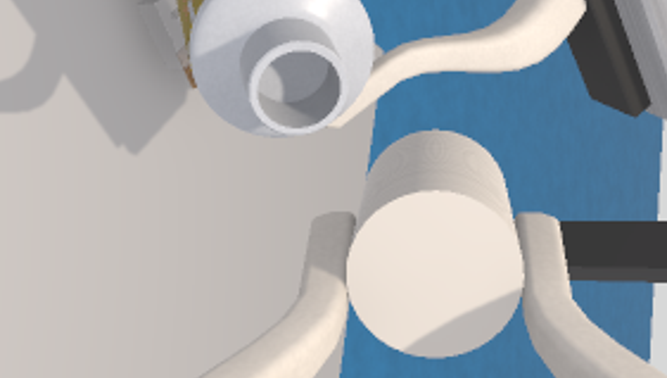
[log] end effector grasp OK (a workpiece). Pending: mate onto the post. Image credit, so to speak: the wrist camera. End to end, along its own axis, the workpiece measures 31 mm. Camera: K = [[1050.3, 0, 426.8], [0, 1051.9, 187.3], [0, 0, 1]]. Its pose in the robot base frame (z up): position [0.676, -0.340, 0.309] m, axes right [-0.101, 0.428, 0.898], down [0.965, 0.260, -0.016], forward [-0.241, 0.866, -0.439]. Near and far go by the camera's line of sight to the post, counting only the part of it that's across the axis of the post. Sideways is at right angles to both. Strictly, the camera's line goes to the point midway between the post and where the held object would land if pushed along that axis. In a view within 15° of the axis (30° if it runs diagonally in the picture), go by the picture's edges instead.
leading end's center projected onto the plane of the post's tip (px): (383, 108)
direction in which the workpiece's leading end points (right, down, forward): [0.01, -0.28, 0.96]

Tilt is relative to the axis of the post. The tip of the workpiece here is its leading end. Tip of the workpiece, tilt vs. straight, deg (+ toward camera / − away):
-18.7°

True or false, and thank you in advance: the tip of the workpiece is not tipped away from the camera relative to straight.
False
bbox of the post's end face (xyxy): [247, 41, 349, 136]
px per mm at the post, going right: 6.0
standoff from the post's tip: 32.3 mm
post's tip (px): (299, 90)

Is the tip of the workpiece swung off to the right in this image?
Yes.

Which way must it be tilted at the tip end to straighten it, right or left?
left

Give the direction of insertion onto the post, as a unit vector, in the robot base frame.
[-0.63, 0.49, -0.60]

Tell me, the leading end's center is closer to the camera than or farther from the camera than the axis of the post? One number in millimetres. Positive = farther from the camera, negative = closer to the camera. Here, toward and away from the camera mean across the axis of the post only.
+10.1

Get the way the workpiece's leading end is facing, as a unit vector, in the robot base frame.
[-0.50, 0.76, -0.41]

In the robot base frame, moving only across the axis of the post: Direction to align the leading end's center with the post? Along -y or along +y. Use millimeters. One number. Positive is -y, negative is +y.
+11.7
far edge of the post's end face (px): (320, 130)
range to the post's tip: 17.7 cm
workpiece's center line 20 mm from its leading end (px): (435, 244)
